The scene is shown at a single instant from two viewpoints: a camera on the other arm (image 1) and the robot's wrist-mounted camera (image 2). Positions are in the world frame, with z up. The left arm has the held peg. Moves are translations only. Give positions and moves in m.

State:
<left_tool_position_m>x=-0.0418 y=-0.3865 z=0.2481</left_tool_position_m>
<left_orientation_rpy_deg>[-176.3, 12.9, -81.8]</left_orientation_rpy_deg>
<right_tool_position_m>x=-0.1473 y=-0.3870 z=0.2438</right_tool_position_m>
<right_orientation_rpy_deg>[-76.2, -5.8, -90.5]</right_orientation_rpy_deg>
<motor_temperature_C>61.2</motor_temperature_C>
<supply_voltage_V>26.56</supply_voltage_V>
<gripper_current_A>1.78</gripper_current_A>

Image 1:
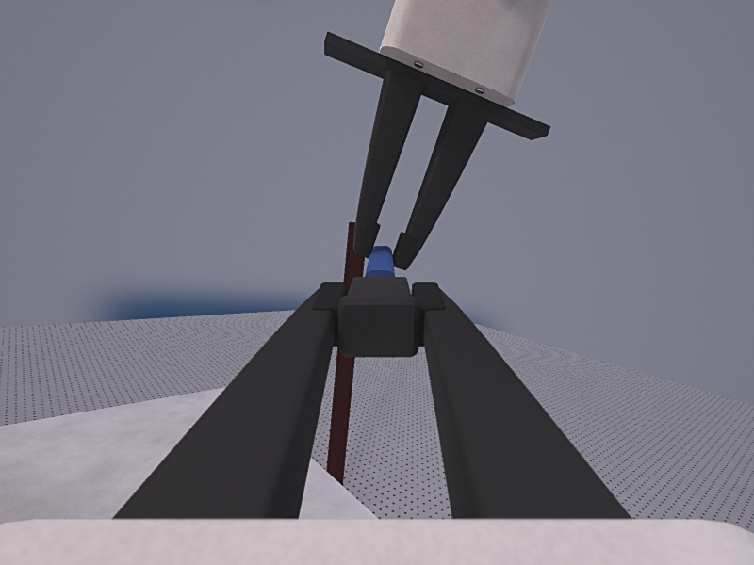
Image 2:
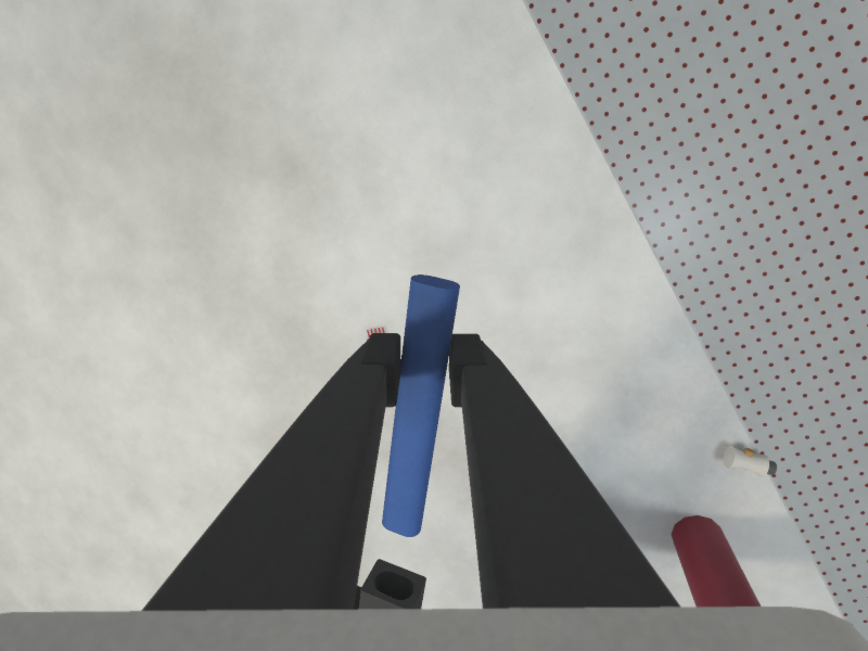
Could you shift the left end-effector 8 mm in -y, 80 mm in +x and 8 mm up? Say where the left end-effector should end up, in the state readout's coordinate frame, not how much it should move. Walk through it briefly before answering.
Now at x=-0.0418 y=-0.3865 z=0.2481
Move by x=0.0800 y=-0.0080 z=0.0080
x: -0.0418 + 0.0800 = 0.0382
y: -0.3865 - 0.0080 = -0.3945
z: 0.2481 + 0.0080 = 0.2561
So: x=0.0382 y=-0.3945 z=0.2561
